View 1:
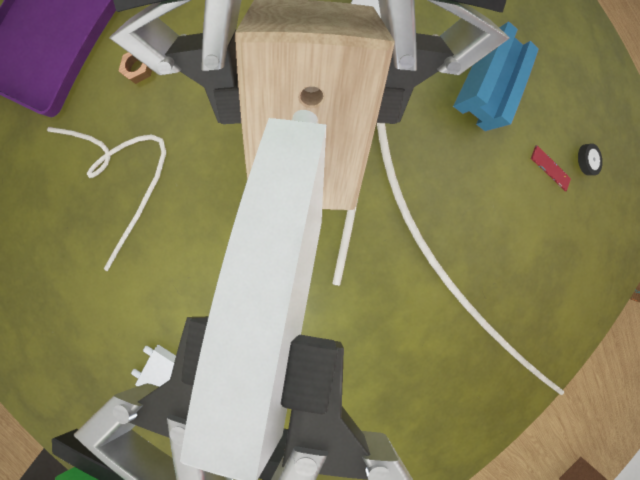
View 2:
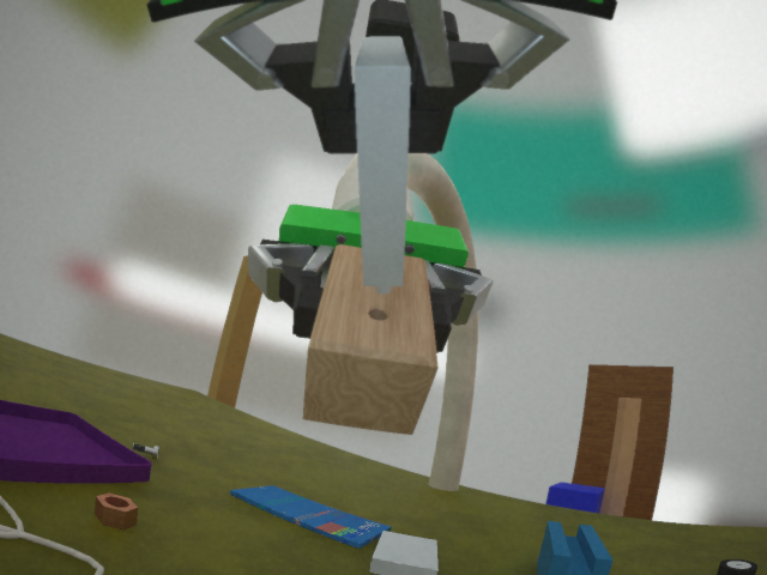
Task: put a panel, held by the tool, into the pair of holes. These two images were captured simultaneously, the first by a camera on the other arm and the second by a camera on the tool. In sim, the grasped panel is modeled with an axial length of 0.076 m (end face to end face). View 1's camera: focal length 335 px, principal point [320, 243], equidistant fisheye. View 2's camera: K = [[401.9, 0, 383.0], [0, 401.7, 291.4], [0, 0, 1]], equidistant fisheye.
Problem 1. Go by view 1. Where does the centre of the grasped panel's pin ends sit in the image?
[306, 154]
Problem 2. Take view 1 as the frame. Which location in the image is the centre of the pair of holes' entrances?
[308, 138]
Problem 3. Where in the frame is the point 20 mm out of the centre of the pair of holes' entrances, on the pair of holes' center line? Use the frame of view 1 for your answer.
[308, 184]
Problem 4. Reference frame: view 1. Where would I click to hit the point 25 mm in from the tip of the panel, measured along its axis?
[287, 235]
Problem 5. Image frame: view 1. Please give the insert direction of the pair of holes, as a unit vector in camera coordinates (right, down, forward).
[-0.03, -0.83, 0.56]
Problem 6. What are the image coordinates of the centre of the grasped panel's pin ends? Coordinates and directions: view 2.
[383, 260]
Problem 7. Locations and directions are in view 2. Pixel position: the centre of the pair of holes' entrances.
[379, 289]
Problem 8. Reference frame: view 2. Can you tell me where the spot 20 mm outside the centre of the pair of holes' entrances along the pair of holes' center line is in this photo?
[389, 242]
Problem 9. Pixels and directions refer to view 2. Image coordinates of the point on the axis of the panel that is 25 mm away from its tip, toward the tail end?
[383, 202]
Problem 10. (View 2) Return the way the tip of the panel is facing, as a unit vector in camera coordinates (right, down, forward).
[0.00, 0.71, 0.71]
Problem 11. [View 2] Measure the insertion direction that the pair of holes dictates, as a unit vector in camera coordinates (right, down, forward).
[-0.18, 0.82, 0.54]
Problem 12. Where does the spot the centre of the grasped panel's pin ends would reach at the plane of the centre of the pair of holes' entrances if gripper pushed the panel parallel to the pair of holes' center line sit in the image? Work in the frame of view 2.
[378, 285]
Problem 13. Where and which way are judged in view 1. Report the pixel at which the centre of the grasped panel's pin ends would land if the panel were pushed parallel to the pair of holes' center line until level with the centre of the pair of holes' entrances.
[306, 131]
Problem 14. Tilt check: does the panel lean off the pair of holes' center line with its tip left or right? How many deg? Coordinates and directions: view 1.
Right, 10.6 deg
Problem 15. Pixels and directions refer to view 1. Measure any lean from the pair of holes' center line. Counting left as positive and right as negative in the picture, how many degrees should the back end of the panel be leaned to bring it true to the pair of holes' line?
-10.6°
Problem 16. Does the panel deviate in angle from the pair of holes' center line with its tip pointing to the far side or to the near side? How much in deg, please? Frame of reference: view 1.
Near side, 11.6 deg
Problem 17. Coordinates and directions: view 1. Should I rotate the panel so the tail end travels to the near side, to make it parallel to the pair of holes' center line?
Yes
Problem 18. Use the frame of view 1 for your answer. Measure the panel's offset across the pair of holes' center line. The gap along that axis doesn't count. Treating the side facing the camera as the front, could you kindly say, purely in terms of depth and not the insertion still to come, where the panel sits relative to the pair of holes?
In front of it
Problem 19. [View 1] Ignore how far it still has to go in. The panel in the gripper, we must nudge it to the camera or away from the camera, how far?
Away from the camera, 2.9 mm.
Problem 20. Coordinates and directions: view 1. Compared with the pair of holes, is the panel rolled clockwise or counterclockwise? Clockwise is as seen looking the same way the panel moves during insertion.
Counterclockwise
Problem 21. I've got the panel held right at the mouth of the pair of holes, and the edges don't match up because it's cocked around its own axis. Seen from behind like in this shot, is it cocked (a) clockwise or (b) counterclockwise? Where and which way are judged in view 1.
b
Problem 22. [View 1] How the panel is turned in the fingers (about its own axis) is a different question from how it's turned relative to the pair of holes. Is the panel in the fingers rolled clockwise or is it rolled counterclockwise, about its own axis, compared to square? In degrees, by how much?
0.0 deg
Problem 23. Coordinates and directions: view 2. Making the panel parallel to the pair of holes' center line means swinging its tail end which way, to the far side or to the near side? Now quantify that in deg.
Far side, 12.9 deg
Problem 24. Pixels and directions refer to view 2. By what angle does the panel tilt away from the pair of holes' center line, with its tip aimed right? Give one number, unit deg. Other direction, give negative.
9.0
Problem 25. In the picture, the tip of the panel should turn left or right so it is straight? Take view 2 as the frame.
left
